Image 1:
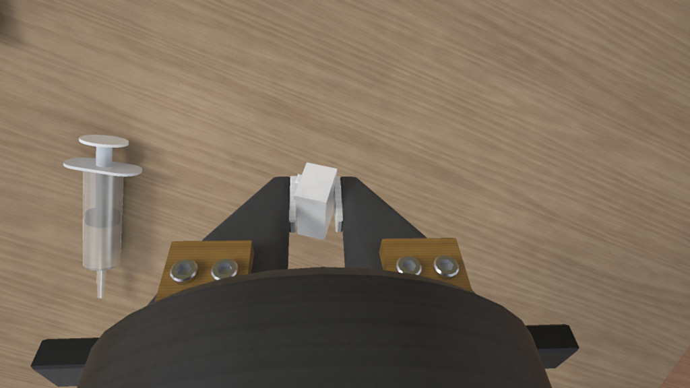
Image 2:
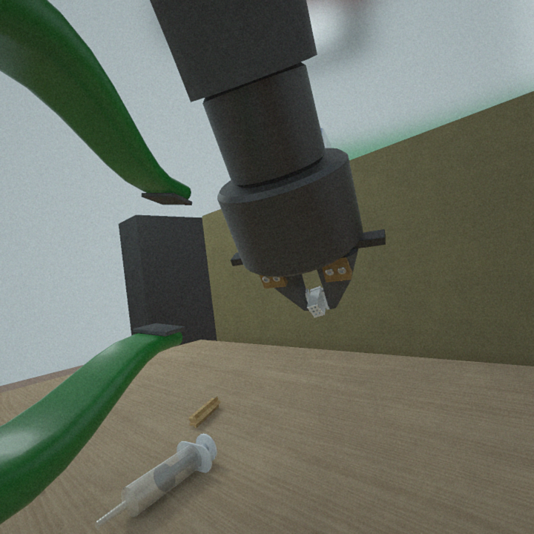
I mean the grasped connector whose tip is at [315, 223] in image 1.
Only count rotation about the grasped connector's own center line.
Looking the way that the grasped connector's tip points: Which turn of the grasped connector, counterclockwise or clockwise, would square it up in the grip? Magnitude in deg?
Counterclockwise, 16.0 deg
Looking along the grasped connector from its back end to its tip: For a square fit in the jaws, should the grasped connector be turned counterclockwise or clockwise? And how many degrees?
Counterclockwise, 16.0 deg
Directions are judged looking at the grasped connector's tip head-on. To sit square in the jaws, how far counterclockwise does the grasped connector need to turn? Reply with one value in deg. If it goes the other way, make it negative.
-16.0
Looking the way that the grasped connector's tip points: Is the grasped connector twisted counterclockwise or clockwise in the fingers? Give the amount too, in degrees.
Clockwise, 16.0 deg
